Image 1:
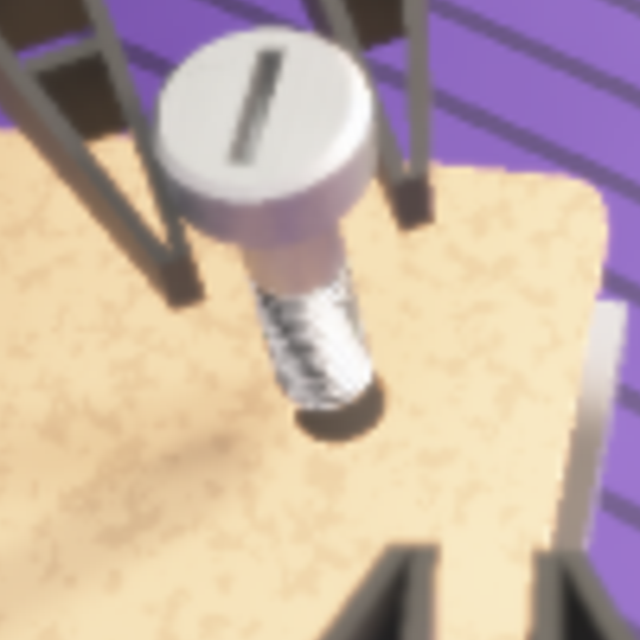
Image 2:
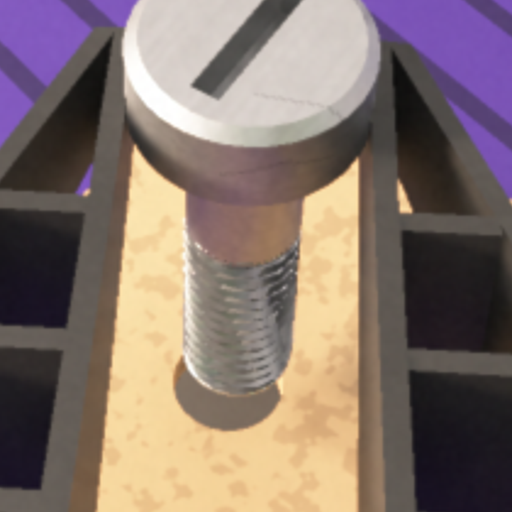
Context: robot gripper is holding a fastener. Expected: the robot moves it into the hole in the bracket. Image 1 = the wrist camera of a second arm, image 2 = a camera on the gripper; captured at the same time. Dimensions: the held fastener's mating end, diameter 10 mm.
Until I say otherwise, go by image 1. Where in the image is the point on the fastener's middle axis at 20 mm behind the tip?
[294, 256]

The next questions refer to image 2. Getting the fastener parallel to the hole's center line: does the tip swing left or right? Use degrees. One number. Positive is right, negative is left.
0

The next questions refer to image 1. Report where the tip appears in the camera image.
[323, 370]

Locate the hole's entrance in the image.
[338, 400]

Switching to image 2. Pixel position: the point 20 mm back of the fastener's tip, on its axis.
[243, 220]

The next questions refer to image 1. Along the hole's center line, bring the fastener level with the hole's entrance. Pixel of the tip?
[331, 400]

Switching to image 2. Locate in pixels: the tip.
[237, 351]

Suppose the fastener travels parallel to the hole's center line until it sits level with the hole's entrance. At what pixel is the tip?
[235, 385]

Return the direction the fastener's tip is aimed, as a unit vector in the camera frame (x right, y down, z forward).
[0.00, 0.64, 0.77]

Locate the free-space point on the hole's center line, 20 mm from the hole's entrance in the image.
[234, 257]

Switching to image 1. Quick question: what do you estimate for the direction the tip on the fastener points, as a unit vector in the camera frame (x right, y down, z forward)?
[0.11, 0.45, 0.89]

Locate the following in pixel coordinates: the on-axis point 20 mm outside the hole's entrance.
[310, 291]

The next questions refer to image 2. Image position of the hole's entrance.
[228, 382]

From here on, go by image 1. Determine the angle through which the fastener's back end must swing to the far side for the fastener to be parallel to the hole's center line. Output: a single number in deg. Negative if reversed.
0
